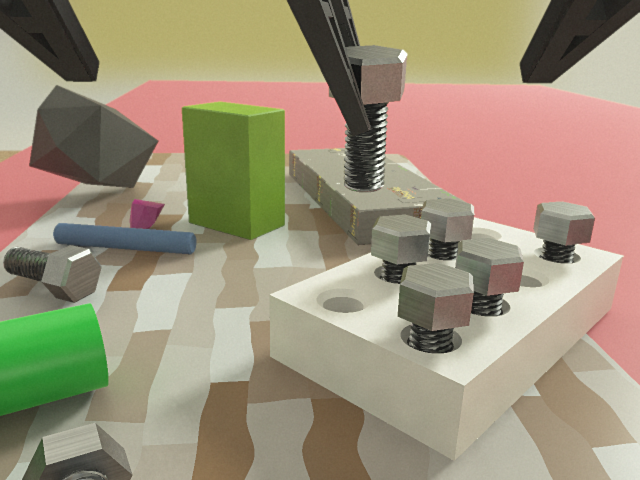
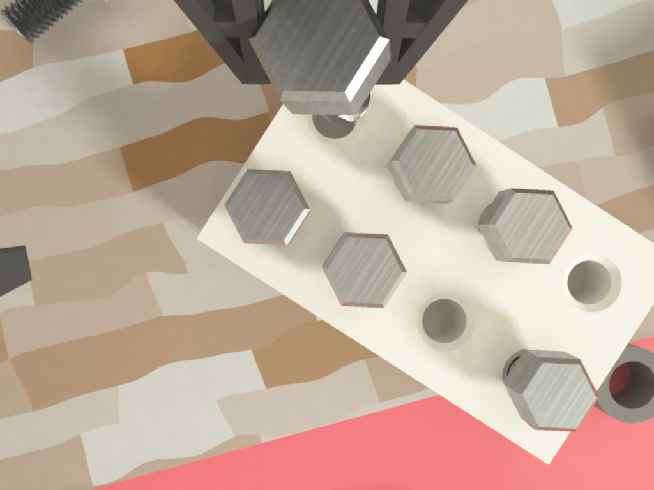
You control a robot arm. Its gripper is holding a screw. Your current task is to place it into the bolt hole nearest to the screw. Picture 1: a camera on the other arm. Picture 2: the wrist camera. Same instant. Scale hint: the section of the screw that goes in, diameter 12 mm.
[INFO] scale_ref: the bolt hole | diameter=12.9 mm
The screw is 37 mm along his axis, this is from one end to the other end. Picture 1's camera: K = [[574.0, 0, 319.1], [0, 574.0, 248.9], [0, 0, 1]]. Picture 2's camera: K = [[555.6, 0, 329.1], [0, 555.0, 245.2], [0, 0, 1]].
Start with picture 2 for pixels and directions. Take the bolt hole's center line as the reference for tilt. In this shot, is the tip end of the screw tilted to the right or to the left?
It's tilted to the right.

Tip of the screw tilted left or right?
Right

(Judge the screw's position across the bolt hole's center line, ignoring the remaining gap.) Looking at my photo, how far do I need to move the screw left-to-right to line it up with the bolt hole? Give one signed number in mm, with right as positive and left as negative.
-0.9 mm

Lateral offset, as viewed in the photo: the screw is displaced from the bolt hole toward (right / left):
Right

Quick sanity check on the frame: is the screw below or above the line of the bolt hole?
Below
